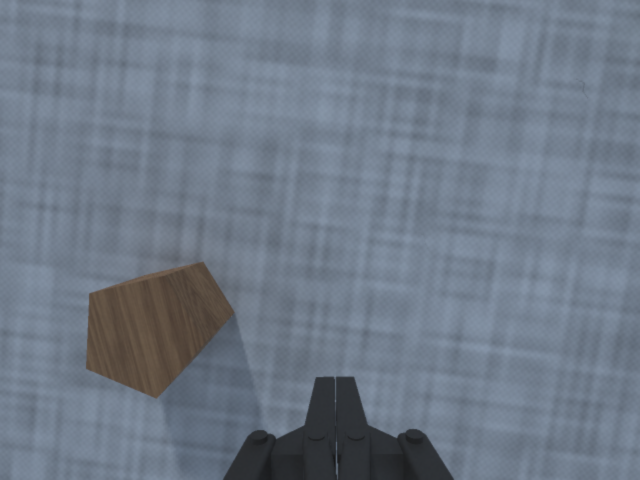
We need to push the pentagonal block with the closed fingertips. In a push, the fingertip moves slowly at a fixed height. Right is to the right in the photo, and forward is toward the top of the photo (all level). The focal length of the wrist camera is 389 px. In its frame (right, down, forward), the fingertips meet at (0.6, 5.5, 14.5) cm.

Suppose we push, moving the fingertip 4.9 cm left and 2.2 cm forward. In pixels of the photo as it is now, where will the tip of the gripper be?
(202, 329)

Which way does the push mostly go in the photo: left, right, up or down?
left

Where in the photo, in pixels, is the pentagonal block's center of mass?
(165, 320)

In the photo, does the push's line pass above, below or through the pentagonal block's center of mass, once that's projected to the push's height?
Through it

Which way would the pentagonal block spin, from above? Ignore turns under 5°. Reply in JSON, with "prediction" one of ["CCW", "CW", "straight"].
{"prediction": "straight"}

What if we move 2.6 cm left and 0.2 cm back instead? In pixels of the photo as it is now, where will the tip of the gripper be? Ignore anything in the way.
(264, 392)

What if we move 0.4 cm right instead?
(344, 388)

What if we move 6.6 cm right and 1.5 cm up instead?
(537, 412)

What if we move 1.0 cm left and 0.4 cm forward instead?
(308, 376)
